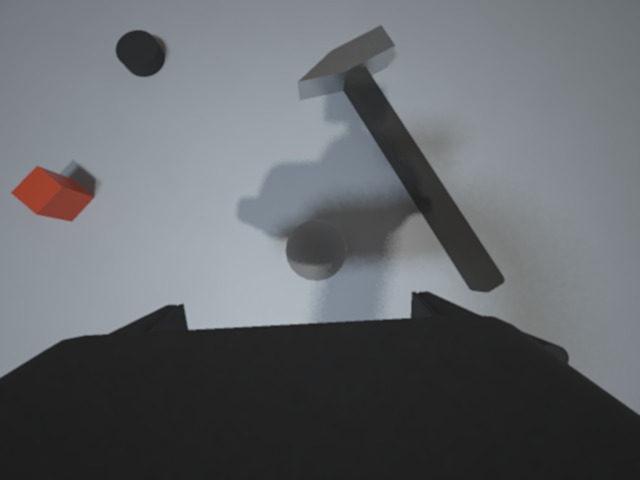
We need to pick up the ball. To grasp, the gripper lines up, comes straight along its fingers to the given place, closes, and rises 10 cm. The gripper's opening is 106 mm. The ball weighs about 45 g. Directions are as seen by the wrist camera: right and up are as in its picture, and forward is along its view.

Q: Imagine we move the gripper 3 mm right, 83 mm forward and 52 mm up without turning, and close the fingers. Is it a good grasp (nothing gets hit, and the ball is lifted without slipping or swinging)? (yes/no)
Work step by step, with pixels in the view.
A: Open fingertips: [245, 221] and [376, 215]
Their height above the table: 43 mm
Way in: clear.
The fingers overlap it by 8 mm from their tips.
They meet a corner or a slope.
That's too steep for friction to hold.
Answer: no
